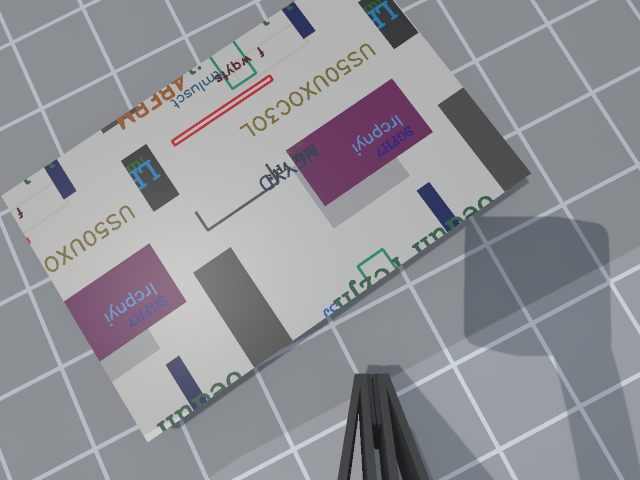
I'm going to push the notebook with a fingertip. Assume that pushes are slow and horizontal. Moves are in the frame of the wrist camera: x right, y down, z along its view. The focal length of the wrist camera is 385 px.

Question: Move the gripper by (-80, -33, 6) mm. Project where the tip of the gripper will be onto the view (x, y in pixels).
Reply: (100, 267)

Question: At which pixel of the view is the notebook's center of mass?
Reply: (264, 189)

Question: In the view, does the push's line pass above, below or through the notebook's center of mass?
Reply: Below it

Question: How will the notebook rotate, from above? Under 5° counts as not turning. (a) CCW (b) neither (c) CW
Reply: c

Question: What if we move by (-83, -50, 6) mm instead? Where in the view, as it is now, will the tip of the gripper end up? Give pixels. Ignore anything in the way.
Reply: (88, 209)
